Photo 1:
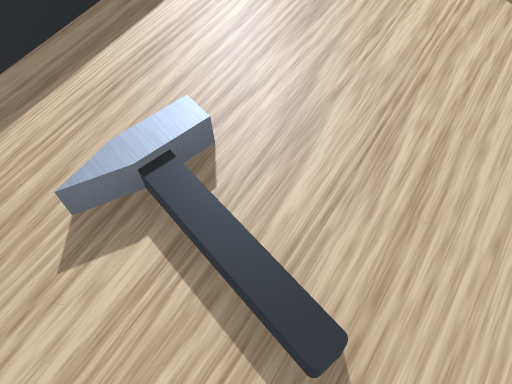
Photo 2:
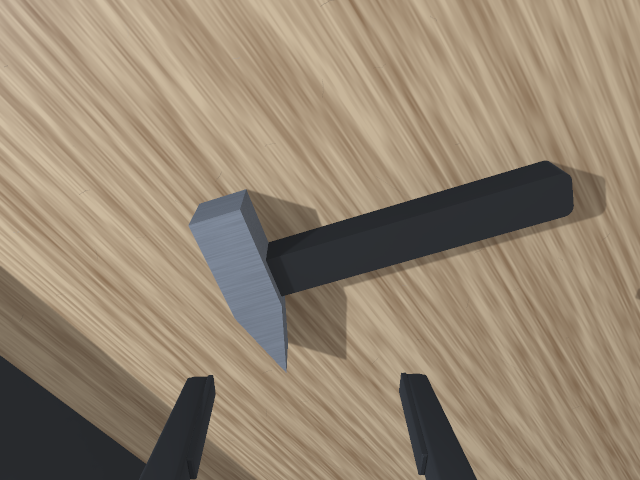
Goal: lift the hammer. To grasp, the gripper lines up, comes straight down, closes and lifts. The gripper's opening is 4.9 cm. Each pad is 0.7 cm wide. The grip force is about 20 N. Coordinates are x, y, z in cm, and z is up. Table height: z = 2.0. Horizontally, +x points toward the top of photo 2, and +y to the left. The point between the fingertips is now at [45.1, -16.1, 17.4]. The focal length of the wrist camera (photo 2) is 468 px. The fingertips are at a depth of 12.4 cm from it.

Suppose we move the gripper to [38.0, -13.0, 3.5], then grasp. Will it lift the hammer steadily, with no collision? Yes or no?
Yes
